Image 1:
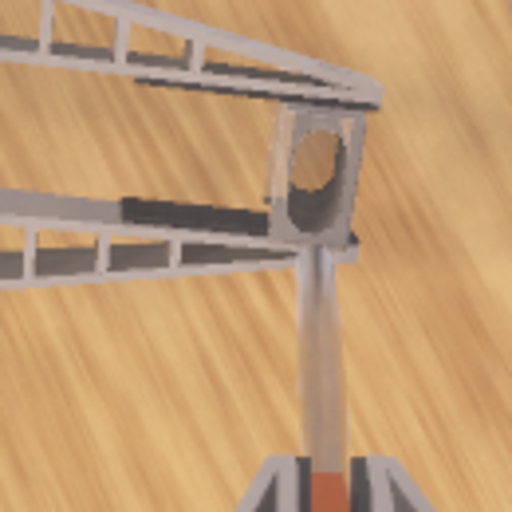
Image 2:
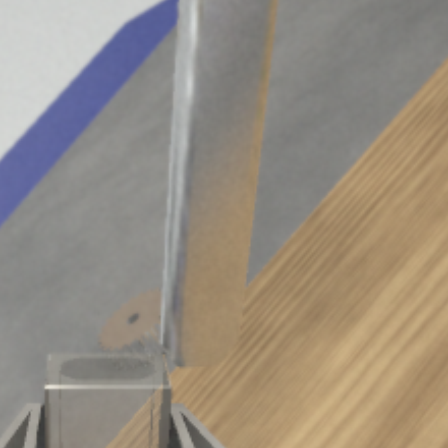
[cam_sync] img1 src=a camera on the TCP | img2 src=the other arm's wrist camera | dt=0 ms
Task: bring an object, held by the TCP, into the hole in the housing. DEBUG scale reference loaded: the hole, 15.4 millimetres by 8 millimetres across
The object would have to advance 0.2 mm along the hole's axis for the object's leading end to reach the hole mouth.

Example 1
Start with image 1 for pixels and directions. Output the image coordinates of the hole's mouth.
[316, 182]
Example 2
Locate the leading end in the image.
[315, 280]
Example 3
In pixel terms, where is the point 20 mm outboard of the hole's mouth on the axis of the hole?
[318, 209]
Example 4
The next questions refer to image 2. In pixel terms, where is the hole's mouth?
[107, 368]
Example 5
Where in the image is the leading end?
[197, 362]
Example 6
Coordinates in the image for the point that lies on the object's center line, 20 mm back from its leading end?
[207, 241]
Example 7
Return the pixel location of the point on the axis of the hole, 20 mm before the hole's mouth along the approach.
[109, 246]
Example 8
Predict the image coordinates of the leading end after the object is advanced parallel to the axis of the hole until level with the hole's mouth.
[197, 362]
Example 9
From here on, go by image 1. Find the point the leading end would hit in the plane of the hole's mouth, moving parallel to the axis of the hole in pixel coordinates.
[315, 280]
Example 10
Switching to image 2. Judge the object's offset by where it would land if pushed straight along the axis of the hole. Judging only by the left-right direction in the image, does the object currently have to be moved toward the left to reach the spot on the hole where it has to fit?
Yes
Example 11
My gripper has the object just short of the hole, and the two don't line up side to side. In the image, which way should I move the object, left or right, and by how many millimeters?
Left, 14.4 mm
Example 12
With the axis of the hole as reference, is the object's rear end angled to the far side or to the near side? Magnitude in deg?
0°
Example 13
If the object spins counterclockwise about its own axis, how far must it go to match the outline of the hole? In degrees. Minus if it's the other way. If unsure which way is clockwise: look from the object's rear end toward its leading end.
-11
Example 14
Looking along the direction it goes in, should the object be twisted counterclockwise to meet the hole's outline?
No.
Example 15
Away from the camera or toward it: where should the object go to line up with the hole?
Toward it
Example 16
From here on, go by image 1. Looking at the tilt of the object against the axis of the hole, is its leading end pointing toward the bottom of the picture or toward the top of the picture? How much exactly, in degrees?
0°
